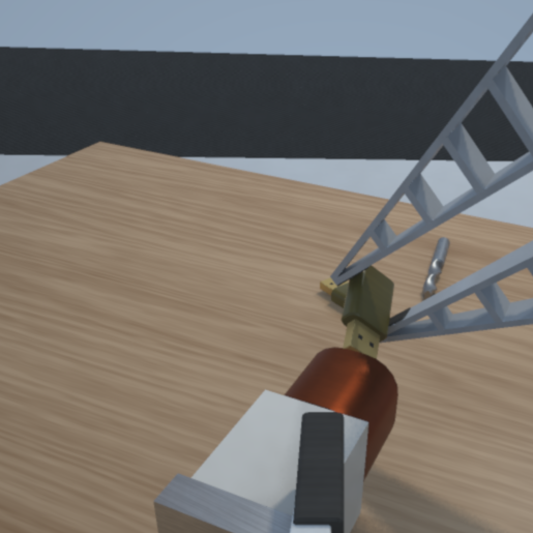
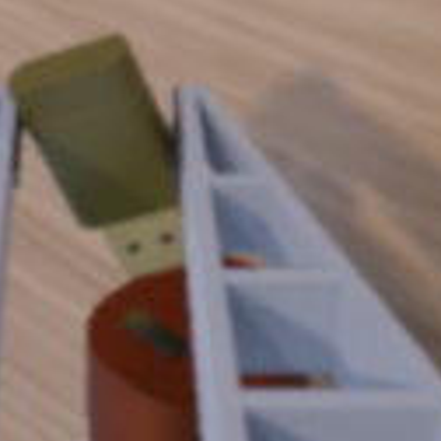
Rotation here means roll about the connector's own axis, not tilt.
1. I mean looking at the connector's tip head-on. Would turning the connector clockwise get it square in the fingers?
yes

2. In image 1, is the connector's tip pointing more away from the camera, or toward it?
toward
